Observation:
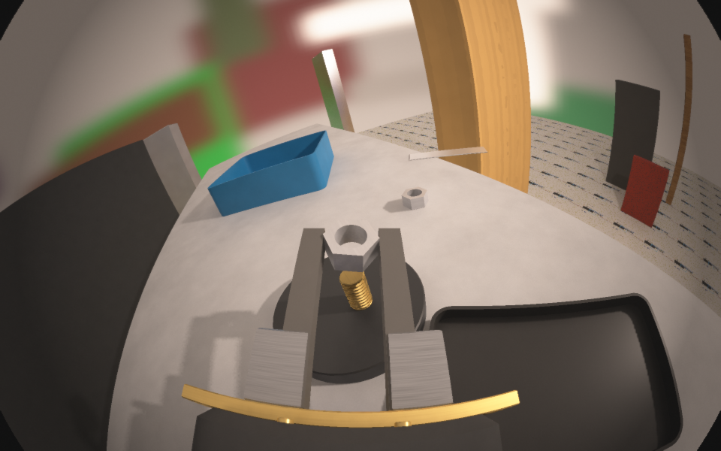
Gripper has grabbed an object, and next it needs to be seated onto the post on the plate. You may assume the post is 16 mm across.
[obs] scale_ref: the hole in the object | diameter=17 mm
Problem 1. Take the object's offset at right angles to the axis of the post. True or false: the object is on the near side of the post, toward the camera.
True
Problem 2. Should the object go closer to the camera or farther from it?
Farther
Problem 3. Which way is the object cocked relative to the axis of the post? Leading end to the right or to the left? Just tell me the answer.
left
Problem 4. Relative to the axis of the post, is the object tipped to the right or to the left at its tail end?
right
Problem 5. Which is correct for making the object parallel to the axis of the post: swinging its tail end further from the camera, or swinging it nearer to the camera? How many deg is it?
13 degrees further
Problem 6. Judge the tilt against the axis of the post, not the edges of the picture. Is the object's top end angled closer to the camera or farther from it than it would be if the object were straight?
It's angled closer to the camera.
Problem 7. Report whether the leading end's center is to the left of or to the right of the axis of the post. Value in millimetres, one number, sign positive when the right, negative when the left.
4
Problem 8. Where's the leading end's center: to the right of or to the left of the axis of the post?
right
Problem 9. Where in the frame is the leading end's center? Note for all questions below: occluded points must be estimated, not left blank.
[351, 253]
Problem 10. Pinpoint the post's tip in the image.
[351, 275]
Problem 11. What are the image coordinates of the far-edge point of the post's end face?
[348, 267]
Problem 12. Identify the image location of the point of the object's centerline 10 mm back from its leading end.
[351, 240]
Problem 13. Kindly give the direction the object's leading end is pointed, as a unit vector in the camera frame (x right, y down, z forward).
[0.00, 0.73, 0.68]
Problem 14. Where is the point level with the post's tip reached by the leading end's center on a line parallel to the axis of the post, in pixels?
[358, 274]
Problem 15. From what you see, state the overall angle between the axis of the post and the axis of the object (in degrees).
16
